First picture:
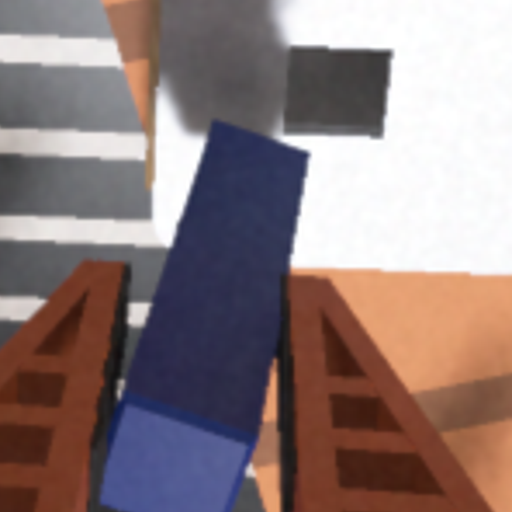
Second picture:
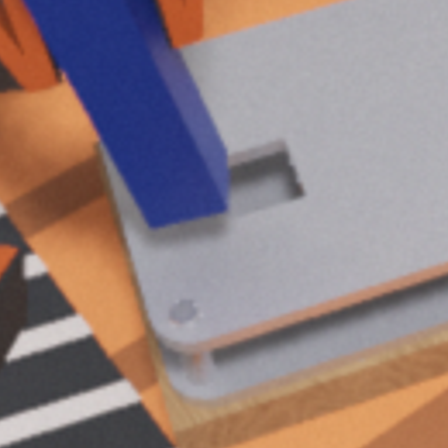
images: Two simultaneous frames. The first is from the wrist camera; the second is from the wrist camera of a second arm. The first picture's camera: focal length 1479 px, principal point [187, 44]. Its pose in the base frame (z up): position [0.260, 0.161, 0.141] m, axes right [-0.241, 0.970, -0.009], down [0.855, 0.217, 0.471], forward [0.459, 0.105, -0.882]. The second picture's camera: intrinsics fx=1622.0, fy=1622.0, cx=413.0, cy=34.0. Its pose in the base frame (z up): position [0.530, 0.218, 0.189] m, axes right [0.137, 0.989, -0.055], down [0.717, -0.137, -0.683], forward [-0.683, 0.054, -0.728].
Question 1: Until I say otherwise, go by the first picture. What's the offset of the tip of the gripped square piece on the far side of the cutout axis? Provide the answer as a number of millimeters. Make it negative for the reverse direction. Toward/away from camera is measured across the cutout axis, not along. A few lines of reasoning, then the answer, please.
The first picture: tip at [248, 175], cutout at [337, 92]
The second picture: tip at [191, 192], cutout at [256, 178]
Let g be the gap along the axis, d the offset away from the first picture's camera, and s the offset to the right in the first picture
s ≈ -12.9 mm
In the first picture it looks 8.8 mm out along the axis: 0.5 g + 0.86 d + 0.06 s = 8.8
In the second picture it looks -0.1 mm out along the axis: 0.63 g - 0.75 d + 0.21 s = -0.1
Solving: g = 10.3 mm, d = 5.2 mm
=> +5.2
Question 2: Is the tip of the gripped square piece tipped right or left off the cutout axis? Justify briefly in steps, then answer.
Tip at [248, 175]
50 mm back along its center line: [187, 406]
If it were straight, that would be at [261, 450]
The difference has a component of 67.7 px left
At about 9.99 px/mm, that's 67.7 / 9.99 = 6.8 mm
Its tail end leans asin(6.8 / 50) = 8° that way, so its tip points right
=> right
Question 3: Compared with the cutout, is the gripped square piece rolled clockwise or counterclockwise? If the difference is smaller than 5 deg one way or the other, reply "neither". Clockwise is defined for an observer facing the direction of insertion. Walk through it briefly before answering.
Across its tip, its midline runs from [205, 161] to [290, 189]
Matched to the cutout, that would run from [203, 170] to [292, 180]
So it's rolled about 13° clockwise
=> clockwise
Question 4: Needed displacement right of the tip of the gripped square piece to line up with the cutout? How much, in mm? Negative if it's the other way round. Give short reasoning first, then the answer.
Tip at [248, 175], cutout at [337, 92]
Gap along the axis ≈ 10.2 mm
Pushed straight in, it lands at [245, 134]
Its miss has a component of 95.5 px left
Scale that way ≈ 7.41 px/mm
Offset = 95.5 / 7.41 = 12.9 mm
=> +12.9
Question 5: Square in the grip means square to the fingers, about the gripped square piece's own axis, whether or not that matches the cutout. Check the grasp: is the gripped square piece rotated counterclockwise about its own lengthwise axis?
no
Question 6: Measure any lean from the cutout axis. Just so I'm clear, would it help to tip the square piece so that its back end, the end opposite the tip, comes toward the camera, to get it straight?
No
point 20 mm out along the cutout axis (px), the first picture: [350, 174]
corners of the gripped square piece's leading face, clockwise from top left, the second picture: [157, 174], [224, 158], [226, 211], [156, 228]
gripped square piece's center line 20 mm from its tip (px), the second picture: [150, 112]
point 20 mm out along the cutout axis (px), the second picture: [241, 103]
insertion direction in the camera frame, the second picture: [0.06, 0.68, 0.73]
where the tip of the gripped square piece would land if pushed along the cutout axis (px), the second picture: [200, 229]
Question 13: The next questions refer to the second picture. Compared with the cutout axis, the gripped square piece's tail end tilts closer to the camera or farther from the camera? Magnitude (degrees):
5 deg farther
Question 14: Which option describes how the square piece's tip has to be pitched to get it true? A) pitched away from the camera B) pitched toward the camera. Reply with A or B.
A
